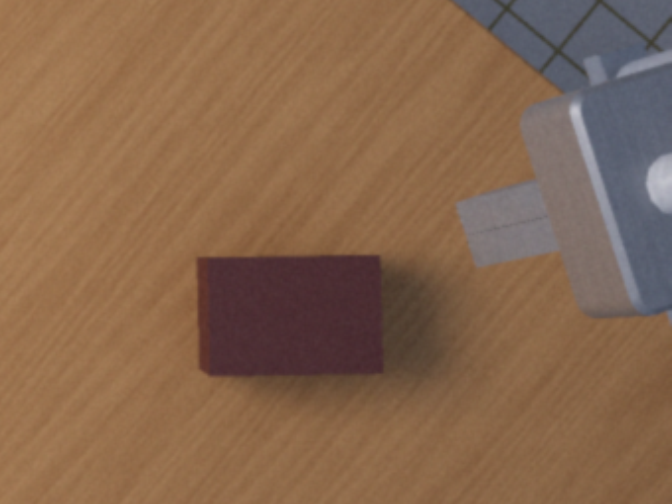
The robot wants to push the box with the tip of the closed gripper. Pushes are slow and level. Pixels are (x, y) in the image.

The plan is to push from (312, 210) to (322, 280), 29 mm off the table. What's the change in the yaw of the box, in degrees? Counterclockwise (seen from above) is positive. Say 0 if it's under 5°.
-21
